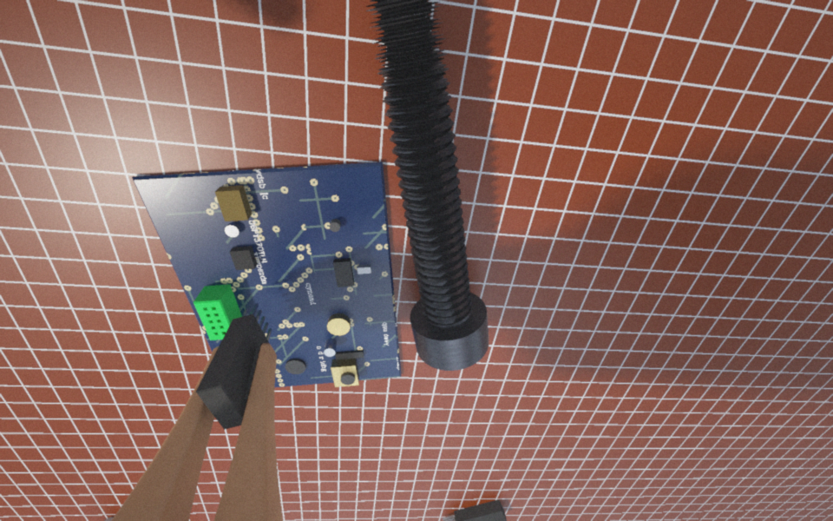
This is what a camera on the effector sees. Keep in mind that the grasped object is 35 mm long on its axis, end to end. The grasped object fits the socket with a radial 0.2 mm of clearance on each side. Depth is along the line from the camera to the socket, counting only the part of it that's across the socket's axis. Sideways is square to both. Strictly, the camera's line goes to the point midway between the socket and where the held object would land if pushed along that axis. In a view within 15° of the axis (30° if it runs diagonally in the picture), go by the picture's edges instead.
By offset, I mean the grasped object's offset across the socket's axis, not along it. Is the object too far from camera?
No
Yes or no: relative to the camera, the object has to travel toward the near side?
No
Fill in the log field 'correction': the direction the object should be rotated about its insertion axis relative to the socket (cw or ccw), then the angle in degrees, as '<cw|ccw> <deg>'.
cw 10
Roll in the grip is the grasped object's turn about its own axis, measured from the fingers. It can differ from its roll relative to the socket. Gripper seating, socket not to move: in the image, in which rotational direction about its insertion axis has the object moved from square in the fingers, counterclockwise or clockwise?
Counterclockwise
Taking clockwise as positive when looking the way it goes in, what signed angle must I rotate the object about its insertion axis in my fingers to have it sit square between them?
10°
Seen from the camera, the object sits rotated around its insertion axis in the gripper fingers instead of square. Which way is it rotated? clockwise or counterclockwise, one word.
counterclockwise
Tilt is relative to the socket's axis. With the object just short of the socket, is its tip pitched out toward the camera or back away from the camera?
Back away from the camera
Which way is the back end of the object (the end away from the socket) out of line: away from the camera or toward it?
Toward it
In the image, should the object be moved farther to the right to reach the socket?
No
